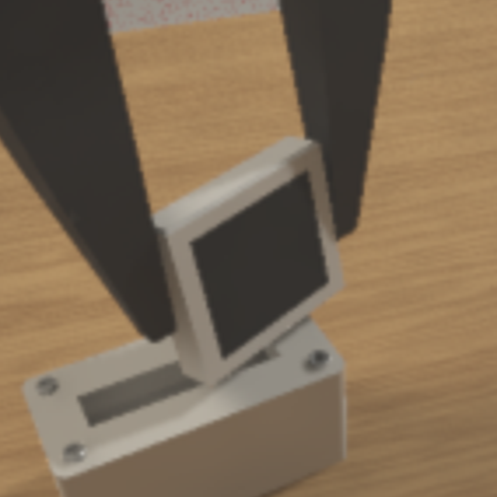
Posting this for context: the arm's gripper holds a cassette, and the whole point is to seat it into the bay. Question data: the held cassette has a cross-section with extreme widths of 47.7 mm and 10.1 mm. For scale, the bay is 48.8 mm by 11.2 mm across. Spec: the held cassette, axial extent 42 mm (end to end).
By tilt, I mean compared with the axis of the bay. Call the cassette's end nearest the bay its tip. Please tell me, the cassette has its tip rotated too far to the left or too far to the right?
Too far to the right.
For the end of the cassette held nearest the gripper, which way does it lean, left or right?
left
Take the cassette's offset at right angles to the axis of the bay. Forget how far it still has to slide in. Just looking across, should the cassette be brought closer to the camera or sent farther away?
closer
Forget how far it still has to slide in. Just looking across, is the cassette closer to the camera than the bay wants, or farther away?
farther away
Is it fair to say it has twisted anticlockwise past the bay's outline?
Yes
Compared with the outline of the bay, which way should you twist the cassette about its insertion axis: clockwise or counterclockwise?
Twist it clockwise.
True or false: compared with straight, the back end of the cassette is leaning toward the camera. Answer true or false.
false
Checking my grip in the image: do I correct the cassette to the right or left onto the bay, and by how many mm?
Left, 22.8 mm
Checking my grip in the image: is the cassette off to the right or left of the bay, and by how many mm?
Right, 22.8 mm
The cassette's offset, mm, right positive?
22.8 mm
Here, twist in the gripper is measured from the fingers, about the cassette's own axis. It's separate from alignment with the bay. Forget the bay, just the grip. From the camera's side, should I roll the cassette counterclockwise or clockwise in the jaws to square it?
clockwise
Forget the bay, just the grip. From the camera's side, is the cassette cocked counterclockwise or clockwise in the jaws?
counterclockwise
